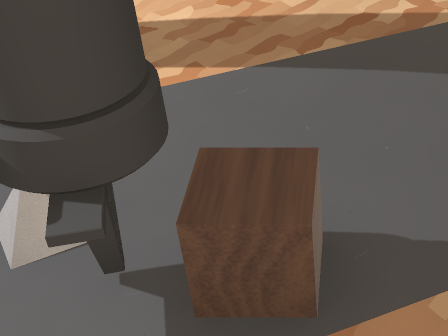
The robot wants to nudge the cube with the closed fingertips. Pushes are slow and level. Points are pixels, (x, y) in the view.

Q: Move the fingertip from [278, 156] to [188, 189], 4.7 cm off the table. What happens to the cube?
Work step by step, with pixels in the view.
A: In the view, it goes mostly left.
The center of mass is at [257, 231]. Projected to the push's height, it's at [254, 206].
The push's line passes above the center of mass.
Pushing left, above the center of mass, turns it counterclockwise.
Answer: It slides, and turns counterclockwise by about 25° (seen from above).
